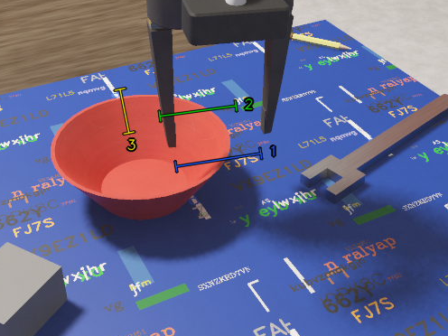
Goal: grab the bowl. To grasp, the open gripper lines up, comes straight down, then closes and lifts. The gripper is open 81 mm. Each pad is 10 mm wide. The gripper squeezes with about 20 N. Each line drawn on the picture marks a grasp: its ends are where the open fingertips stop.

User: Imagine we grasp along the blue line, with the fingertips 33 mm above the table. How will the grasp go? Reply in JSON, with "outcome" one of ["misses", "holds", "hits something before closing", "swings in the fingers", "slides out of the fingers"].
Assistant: {"outcome": "swings in the fingers"}
